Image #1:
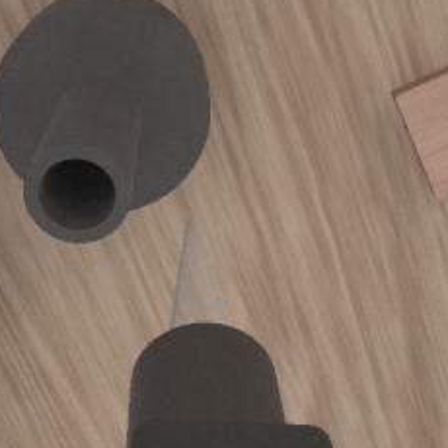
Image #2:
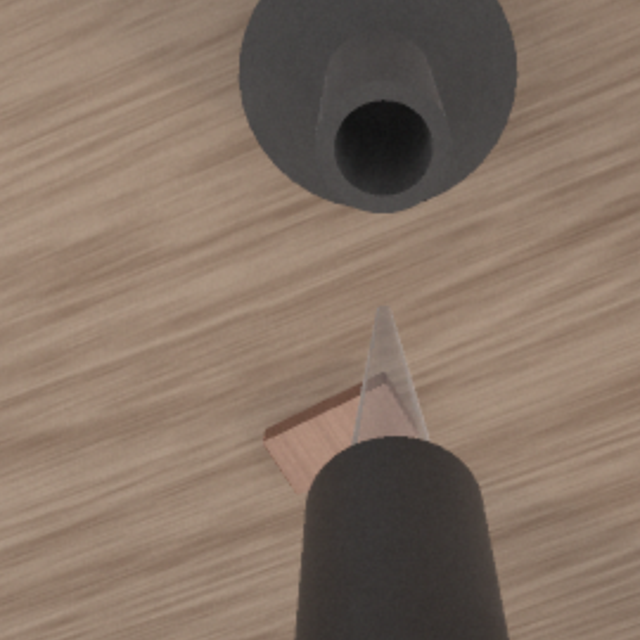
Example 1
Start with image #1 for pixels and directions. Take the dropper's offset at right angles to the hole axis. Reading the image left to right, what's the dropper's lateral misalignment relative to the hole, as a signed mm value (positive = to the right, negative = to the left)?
+23.0 mm
